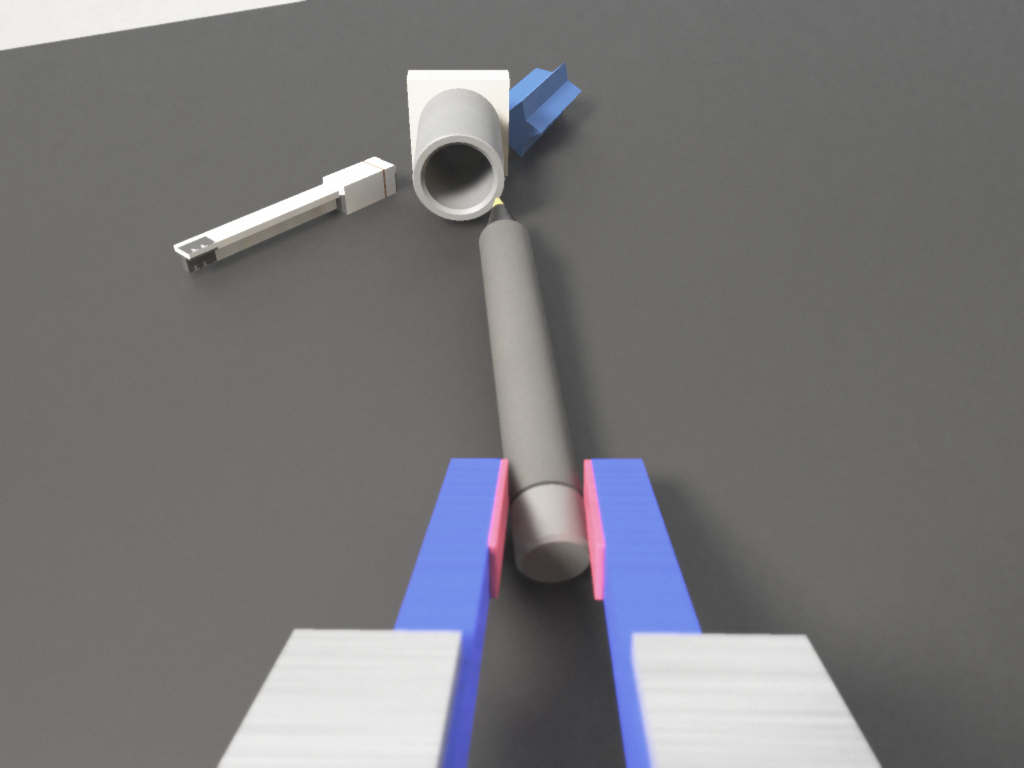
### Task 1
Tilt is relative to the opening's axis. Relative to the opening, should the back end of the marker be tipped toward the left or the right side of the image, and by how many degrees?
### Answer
Toward the left side, 2 degrees
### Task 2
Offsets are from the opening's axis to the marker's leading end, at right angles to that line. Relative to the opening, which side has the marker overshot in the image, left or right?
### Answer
Right
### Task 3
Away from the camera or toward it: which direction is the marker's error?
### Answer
Away from the camera.
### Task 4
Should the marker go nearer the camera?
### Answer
Yes
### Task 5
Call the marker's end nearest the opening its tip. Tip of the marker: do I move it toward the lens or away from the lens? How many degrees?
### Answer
Away from the lens, 3°
